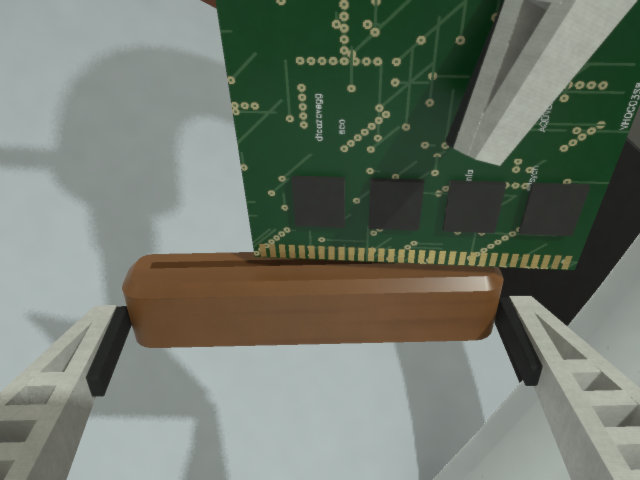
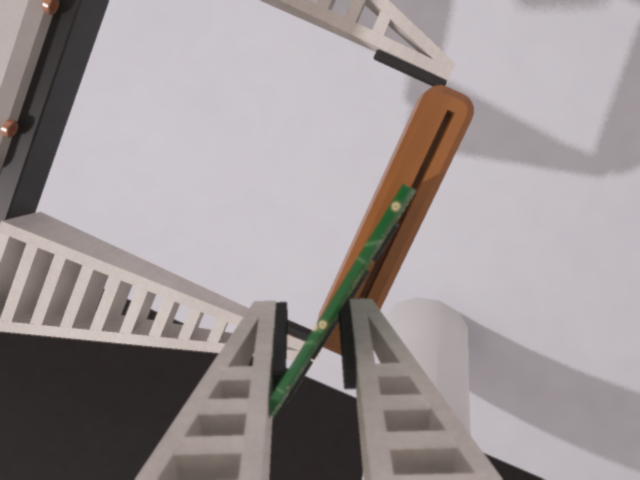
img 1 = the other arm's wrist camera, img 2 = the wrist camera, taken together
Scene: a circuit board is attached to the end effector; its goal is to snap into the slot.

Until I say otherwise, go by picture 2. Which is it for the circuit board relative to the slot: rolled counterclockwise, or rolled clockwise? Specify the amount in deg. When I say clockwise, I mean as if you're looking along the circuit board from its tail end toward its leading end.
7° clockwise
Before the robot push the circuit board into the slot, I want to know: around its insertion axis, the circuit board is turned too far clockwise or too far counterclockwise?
Too far clockwise
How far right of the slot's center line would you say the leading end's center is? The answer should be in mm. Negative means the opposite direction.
-13
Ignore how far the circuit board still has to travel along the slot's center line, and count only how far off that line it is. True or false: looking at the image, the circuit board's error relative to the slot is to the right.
False
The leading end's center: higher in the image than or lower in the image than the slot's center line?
Lower
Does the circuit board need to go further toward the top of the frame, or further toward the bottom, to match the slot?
Further toward the top
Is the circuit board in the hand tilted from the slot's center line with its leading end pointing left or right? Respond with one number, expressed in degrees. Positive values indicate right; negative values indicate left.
7
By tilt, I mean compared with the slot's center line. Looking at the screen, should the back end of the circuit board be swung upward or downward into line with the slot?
downward
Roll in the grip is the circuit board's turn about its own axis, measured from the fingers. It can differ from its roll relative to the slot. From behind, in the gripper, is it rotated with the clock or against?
with
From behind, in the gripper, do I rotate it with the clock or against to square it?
against
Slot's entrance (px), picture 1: (304, 262)
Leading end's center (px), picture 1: (410, 261)
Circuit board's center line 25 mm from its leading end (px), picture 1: (421, 159)
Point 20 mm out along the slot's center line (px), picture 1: (301, 178)
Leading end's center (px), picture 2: (350, 290)
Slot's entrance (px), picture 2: (398, 223)
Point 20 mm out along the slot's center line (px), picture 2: (404, 234)
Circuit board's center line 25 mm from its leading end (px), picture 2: (337, 308)
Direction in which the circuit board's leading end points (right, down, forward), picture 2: [0.18, -0.08, 0.98]
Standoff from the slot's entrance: 3 mm
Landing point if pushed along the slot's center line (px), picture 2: (351, 287)
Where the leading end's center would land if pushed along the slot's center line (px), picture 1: (409, 271)
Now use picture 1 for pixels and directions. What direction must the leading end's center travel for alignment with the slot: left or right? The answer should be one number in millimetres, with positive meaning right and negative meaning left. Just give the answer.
-22
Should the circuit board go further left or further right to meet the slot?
left
